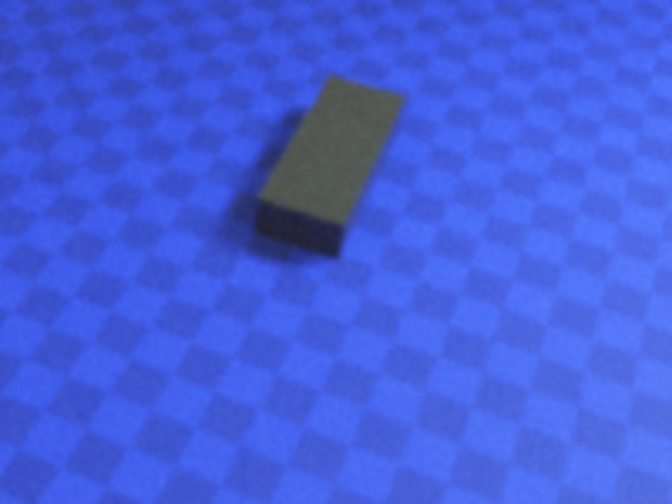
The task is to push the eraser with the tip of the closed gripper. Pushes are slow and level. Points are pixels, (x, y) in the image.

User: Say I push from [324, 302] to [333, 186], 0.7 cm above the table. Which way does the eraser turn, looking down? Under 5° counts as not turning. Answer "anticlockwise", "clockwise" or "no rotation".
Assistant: no rotation
